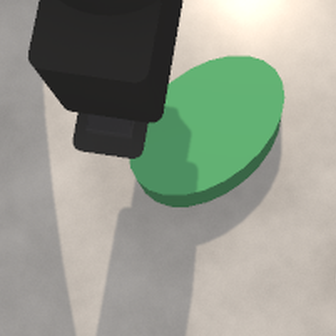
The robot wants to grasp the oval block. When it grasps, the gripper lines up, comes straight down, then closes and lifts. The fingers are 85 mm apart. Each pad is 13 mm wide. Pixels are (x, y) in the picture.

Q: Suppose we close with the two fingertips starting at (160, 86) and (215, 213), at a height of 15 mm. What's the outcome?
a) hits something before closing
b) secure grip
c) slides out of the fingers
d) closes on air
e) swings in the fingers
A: b
